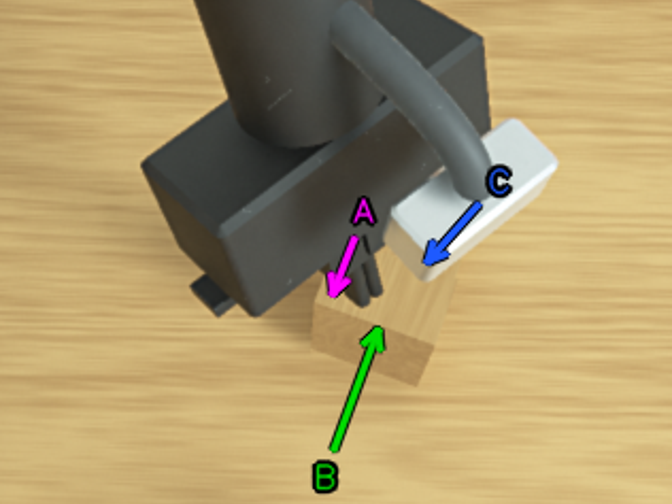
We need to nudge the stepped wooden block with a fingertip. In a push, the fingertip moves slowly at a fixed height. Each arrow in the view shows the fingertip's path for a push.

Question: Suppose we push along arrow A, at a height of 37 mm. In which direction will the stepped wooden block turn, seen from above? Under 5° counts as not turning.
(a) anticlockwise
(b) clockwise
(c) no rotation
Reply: a
